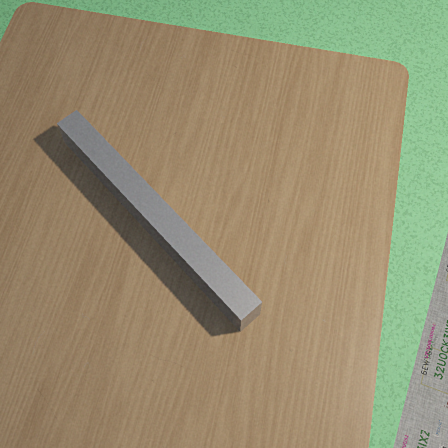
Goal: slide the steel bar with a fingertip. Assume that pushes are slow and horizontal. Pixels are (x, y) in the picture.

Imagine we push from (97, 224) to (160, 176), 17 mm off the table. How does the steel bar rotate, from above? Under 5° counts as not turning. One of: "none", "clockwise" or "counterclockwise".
clockwise
